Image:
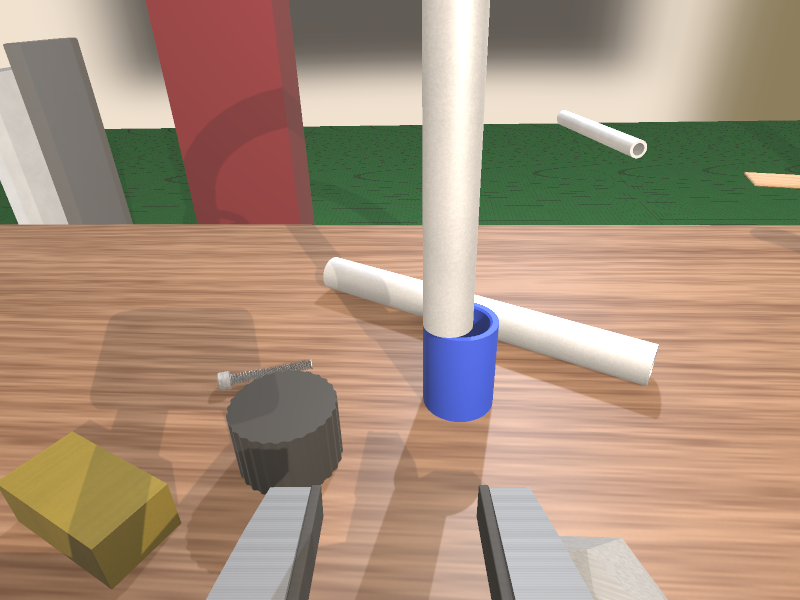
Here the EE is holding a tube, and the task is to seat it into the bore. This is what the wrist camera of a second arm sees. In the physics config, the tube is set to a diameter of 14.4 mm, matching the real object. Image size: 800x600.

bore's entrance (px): (460, 319)
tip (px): (447, 323)
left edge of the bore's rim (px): (431, 318)
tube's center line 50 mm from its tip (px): (452, 149)
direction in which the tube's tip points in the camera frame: [0.03, 0.87, 0.50]
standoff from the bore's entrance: 2 mm
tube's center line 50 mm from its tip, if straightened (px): (452, 149)
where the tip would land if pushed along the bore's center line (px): (447, 328)
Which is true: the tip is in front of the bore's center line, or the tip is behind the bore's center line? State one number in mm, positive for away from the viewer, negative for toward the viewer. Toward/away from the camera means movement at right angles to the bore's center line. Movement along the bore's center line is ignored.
-5
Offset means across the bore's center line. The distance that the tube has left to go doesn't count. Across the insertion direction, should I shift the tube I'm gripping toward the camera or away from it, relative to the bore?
I should shift it away from the camera.
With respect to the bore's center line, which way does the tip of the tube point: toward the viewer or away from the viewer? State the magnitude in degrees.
0 degrees
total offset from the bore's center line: 6 mm
